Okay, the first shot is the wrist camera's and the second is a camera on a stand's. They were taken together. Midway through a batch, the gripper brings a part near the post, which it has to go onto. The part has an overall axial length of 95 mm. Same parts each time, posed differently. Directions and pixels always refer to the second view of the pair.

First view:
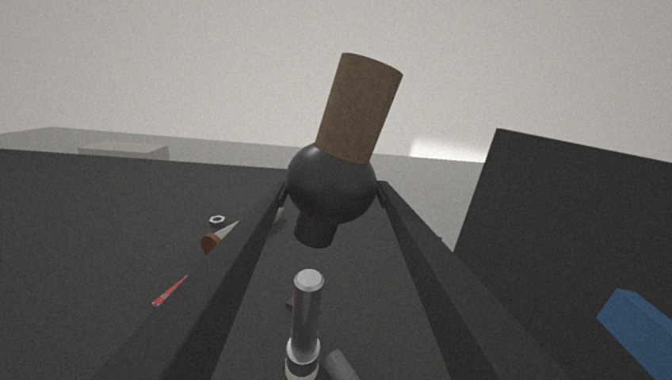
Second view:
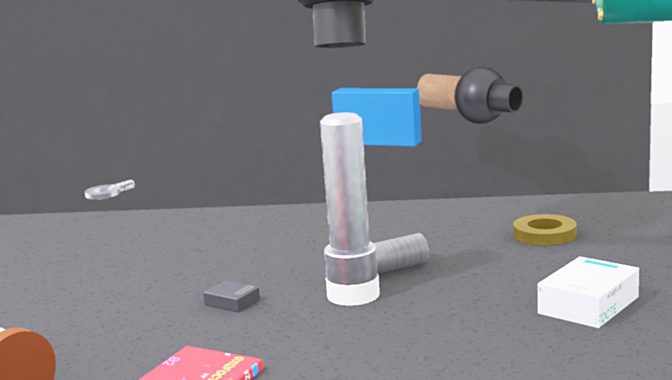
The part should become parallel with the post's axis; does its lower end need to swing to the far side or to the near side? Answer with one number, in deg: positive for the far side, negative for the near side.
12
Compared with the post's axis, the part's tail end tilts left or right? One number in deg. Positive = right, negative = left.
1
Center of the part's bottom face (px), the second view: (340, 45)
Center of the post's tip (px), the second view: (340, 116)
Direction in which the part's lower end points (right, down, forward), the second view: [0.05, 1.00, 0.07]
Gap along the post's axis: 33 mm

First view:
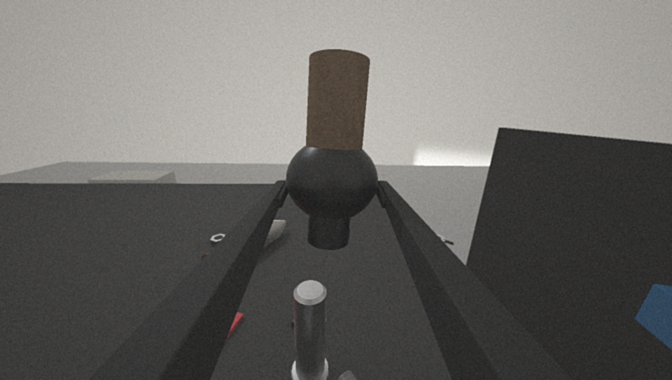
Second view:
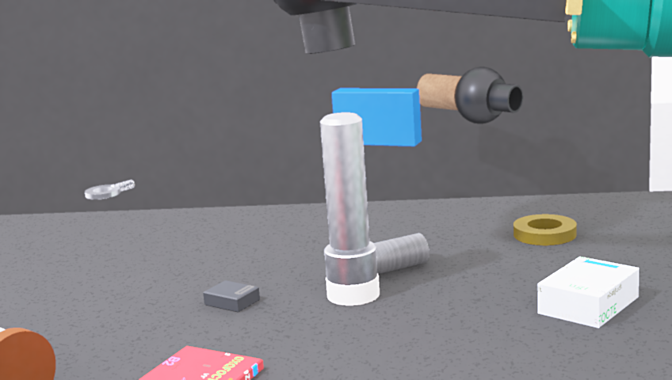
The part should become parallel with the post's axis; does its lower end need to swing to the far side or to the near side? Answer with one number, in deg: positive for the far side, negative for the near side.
3
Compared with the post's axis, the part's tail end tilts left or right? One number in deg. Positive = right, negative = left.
-6
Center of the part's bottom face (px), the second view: (330, 49)
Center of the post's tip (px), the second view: (340, 116)
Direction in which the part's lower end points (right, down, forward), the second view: [0.17, 0.96, 0.23]
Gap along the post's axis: 30 mm

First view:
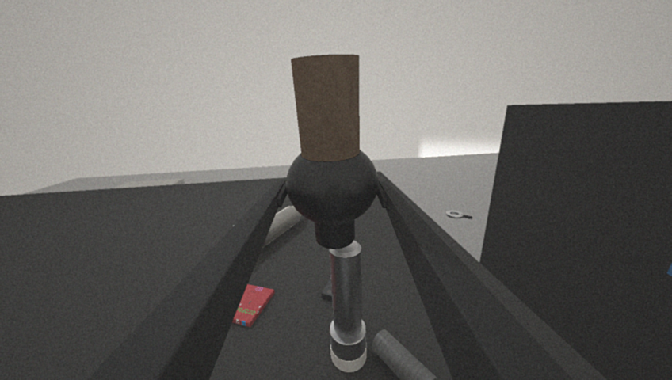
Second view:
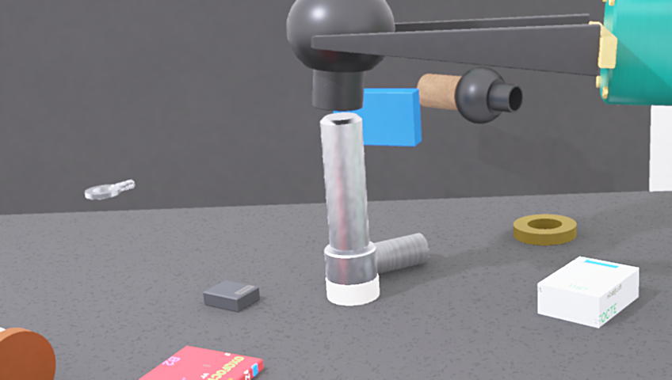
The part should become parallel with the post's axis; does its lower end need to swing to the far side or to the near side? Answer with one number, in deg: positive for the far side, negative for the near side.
-2
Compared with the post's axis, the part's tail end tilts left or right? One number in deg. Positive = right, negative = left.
6
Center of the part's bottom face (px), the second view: (337, 105)
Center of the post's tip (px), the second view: (340, 116)
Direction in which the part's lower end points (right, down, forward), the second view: [-0.04, 0.95, 0.31]
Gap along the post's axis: 6 mm

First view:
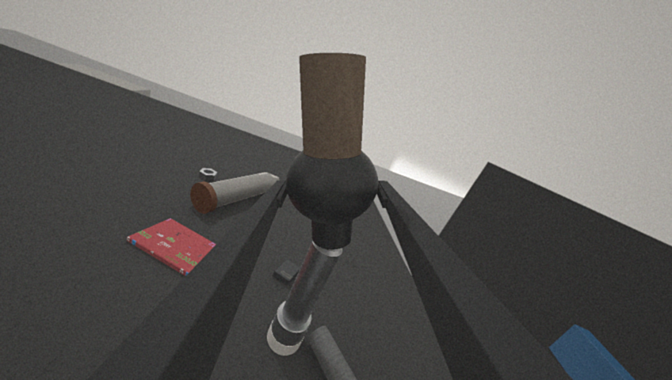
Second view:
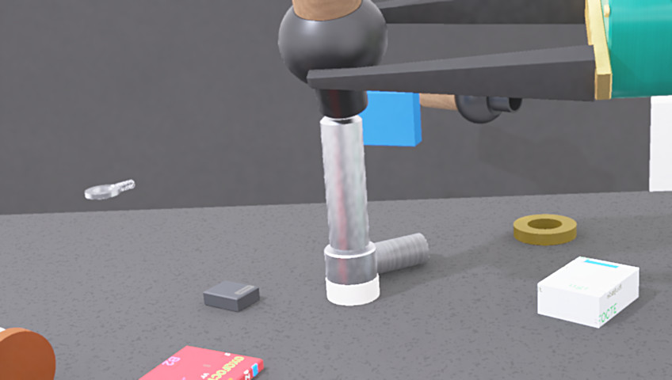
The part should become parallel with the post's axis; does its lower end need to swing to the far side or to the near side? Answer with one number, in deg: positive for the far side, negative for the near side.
-21
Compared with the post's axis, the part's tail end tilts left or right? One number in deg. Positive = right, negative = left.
-4
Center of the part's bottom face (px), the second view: (343, 105)
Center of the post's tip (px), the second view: (340, 116)
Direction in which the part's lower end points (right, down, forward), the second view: [0.14, 0.78, 0.61]
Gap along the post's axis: 5 mm

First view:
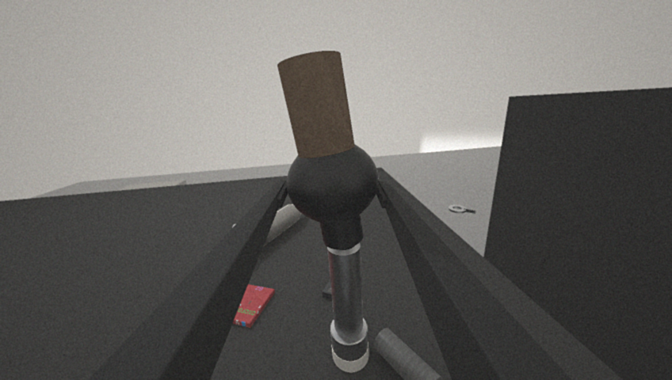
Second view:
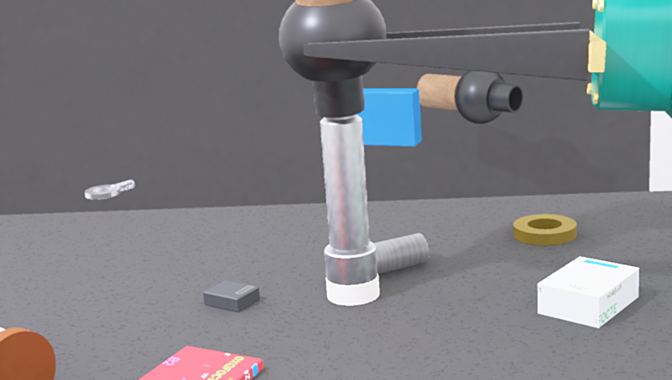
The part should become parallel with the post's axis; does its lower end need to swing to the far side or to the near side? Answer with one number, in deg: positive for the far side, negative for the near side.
-6
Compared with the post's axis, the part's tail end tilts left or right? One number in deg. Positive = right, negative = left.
-2
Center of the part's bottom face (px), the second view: (340, 110)
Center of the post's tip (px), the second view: (340, 116)
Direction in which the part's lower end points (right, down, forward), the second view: [0.10, 0.92, 0.38]
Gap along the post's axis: 3 mm
